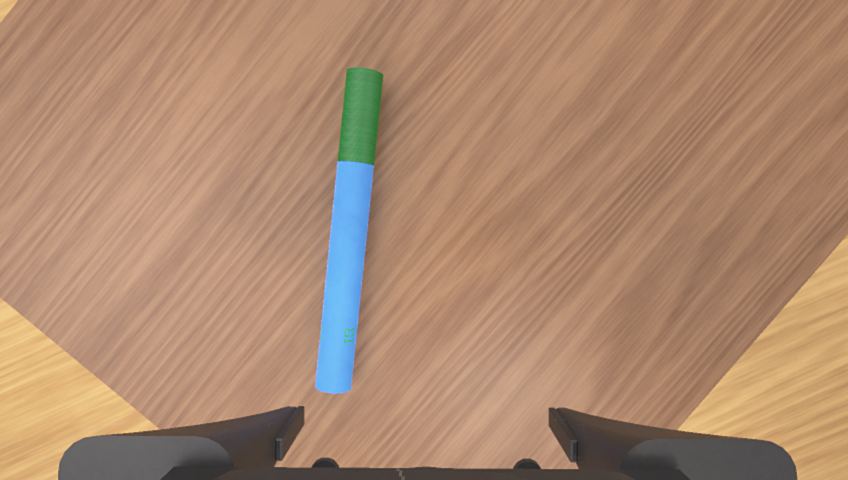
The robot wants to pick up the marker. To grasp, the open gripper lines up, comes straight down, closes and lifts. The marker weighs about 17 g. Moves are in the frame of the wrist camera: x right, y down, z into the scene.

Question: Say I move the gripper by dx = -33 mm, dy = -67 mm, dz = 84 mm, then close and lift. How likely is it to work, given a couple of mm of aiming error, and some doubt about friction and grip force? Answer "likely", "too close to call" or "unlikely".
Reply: too close to call

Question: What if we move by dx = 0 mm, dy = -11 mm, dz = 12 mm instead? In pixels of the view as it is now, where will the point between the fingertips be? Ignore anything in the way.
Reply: (426, 363)

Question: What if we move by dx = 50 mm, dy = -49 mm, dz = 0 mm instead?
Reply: (615, 230)

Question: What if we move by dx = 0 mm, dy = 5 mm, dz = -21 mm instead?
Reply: (426, 469)

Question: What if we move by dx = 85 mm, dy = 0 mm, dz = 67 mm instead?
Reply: (638, 357)

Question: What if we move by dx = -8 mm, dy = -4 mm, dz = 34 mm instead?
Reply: (401, 368)

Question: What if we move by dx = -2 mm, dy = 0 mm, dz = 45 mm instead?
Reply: (419, 371)

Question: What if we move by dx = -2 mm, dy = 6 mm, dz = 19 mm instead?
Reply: (418, 412)

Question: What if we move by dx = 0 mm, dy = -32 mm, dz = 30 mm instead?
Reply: (425, 285)
